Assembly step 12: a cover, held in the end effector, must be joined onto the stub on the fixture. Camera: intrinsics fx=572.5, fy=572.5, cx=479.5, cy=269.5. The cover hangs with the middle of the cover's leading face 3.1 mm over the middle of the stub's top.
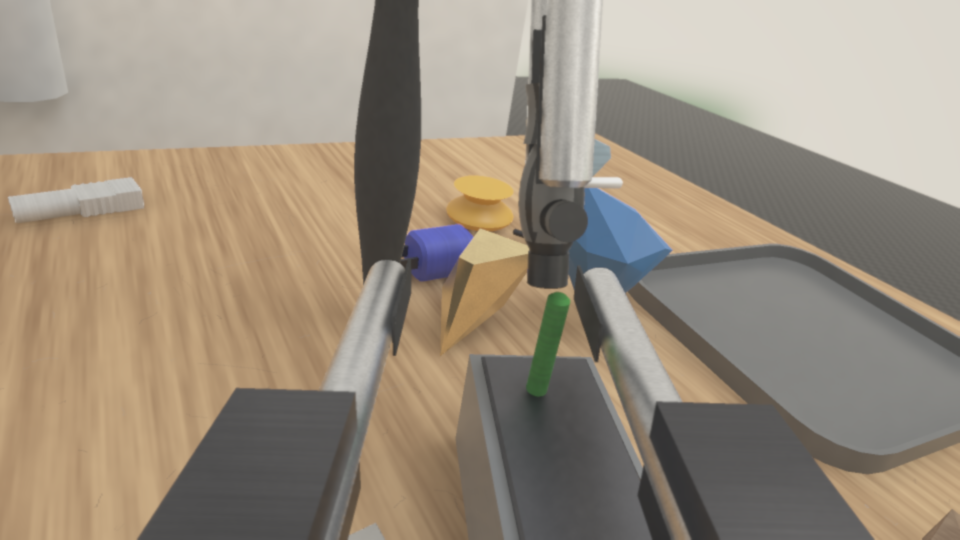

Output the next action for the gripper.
Tilt the cover's back end 10 degrees right and 16 degrees closer to the camera, pivoting on its leading end. Shift the cover 4.0 mm right and 1.0 mm farther from the camera. Then push it straight on.
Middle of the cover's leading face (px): (547, 284)
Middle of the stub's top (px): (559, 295)
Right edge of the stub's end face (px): (567, 297)
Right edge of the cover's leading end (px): (567, 285)
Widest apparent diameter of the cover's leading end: 41 px
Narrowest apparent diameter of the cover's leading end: 9 px
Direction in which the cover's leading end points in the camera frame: [-0.02, 0.98, 0.21]
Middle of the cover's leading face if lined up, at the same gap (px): (562, 286)
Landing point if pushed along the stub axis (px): (544, 294)
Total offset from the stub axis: 4.2 mm
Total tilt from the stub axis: 19 degrees
